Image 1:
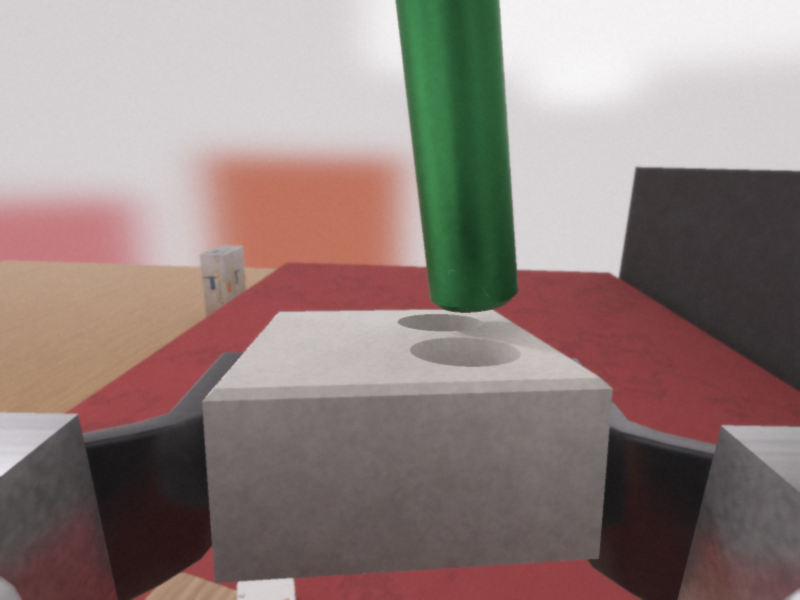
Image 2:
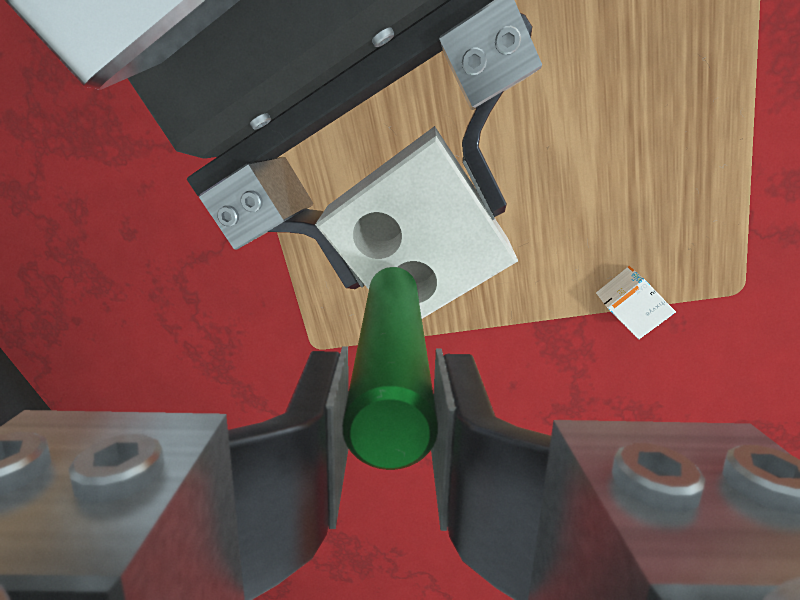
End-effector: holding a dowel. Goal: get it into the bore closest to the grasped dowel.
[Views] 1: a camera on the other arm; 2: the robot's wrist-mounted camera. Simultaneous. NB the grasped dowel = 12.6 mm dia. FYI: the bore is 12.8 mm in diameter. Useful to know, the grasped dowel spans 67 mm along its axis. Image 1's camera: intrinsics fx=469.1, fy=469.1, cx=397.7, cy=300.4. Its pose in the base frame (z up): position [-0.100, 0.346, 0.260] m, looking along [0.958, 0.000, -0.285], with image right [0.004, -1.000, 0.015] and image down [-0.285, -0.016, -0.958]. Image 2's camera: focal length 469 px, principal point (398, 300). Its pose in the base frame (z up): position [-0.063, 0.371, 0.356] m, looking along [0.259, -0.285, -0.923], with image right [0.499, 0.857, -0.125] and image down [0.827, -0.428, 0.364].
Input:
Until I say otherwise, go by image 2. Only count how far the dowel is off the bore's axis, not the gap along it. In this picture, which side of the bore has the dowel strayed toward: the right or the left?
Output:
It has strayed toward the left.
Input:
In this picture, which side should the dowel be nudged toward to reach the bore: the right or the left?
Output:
It should be nudged toward the right.
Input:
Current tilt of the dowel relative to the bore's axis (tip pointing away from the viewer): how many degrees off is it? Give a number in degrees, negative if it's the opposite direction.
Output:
10
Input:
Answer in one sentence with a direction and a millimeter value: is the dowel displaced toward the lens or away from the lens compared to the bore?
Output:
It is displaced 0.6 mm away from the lens.
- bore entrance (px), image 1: (439, 321)
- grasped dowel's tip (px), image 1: (474, 301)
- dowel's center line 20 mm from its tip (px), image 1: (461, 157)
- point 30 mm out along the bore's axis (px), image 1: (443, 112)
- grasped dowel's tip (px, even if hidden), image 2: (393, 288)
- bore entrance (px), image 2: (413, 282)
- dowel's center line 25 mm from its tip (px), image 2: (392, 321)
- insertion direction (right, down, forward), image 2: [0.05, -0.46, 0.89]
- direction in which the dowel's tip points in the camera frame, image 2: [0.00, -0.30, 0.95]
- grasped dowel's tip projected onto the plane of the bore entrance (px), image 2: (393, 283)
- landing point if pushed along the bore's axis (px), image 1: (473, 325)
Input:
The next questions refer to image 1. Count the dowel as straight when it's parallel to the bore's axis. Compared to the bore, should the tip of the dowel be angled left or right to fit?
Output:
Left.
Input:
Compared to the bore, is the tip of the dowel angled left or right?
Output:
Right.
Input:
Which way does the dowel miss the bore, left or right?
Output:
right
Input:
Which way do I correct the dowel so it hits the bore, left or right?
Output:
left
